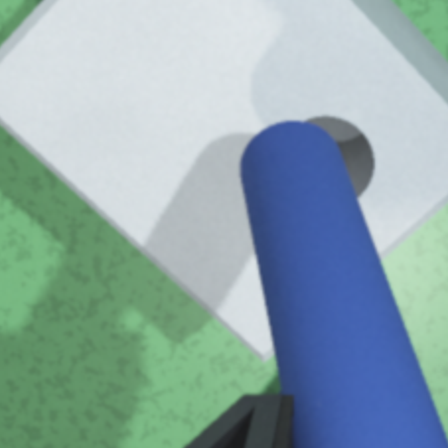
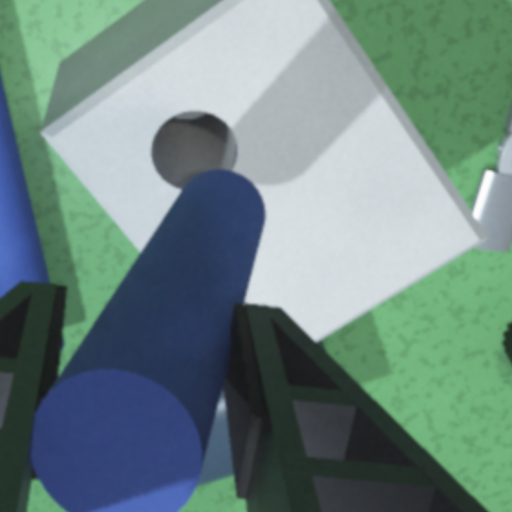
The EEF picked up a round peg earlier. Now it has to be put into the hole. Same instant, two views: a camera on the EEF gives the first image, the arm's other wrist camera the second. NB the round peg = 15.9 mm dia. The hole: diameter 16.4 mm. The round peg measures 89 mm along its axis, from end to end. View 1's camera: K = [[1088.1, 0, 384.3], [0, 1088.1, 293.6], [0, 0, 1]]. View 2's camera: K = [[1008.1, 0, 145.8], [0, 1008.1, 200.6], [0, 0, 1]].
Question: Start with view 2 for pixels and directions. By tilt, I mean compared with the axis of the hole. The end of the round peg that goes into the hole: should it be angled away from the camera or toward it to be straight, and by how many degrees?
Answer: Toward the camera, 12.2°
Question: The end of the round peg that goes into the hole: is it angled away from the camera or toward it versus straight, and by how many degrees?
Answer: Away from the camera, 12.2°
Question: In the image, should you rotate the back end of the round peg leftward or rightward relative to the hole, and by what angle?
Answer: Rightward, 8.5°
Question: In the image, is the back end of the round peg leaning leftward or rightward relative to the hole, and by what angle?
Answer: Leftward, 8.5°
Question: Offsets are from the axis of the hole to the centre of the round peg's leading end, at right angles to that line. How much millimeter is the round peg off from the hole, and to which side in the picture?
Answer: 3.1 mm to the right
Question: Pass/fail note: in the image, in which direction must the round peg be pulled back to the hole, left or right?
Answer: Left
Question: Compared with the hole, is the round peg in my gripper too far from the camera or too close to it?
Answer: It's too far from the camera.
